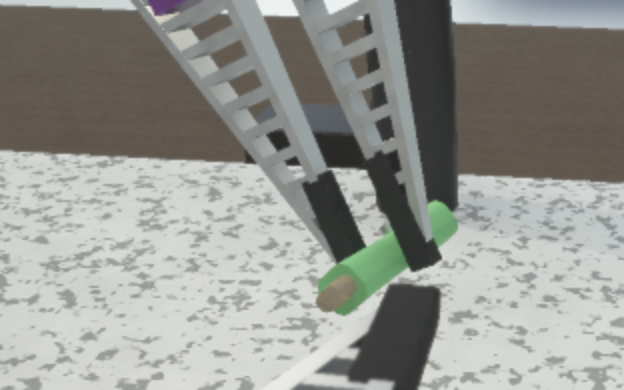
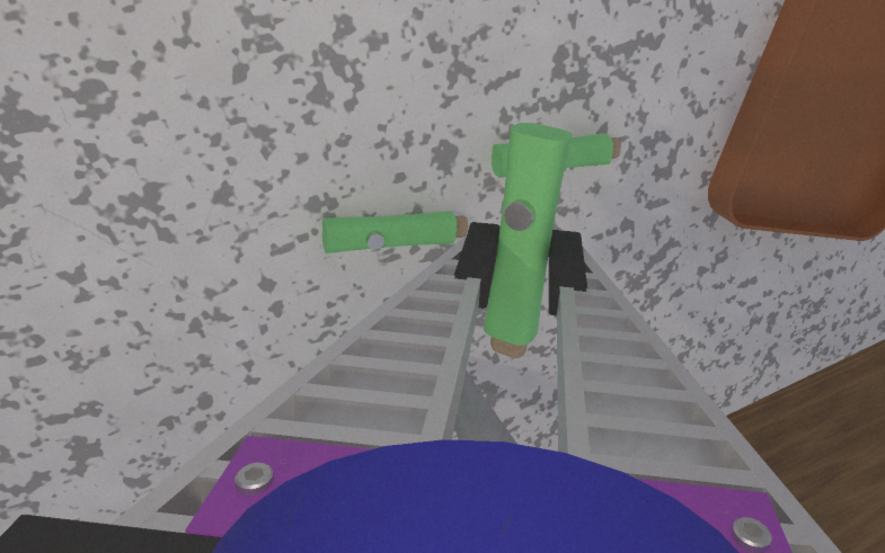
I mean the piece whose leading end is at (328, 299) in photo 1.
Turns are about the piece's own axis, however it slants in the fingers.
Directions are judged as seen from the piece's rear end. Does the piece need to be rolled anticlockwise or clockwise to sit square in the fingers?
Anticlockwise
